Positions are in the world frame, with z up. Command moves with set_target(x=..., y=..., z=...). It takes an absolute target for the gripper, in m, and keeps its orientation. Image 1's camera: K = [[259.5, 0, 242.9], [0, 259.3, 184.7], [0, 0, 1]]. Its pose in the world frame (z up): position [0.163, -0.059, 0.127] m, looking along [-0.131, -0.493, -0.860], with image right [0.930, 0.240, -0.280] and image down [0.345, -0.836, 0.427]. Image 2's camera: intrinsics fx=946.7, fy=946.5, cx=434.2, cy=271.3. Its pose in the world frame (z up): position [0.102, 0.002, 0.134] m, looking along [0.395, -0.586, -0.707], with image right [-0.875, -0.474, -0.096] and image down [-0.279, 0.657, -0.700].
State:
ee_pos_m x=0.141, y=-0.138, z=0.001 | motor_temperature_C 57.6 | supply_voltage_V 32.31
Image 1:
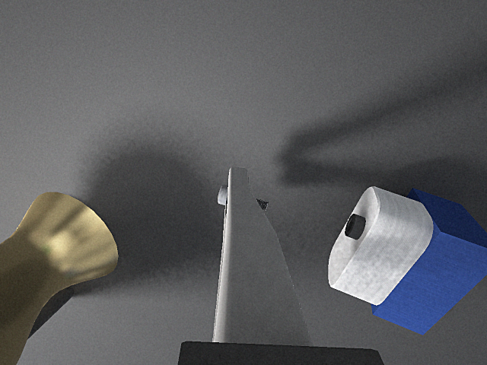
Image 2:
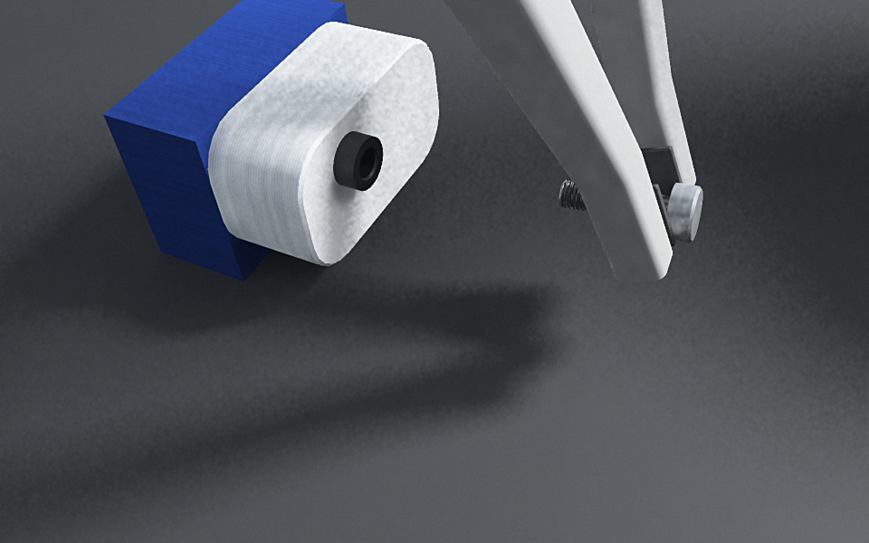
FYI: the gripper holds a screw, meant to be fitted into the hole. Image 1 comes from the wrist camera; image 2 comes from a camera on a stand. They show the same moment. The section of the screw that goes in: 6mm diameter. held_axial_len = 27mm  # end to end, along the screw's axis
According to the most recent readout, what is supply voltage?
32.31 V

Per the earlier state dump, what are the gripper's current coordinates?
x=0.141, y=-0.138, z=0.001
